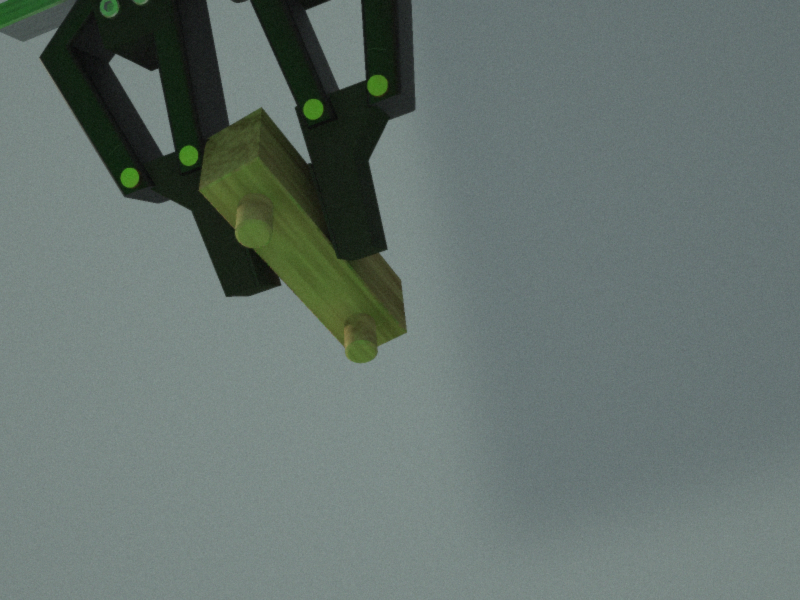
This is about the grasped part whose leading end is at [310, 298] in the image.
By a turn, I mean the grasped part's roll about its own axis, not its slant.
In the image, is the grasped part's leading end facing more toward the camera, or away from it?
toward

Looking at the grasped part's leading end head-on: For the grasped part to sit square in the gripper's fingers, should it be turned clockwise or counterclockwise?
clockwise

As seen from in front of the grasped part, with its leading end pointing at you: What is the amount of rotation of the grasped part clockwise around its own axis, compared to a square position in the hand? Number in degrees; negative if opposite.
-10
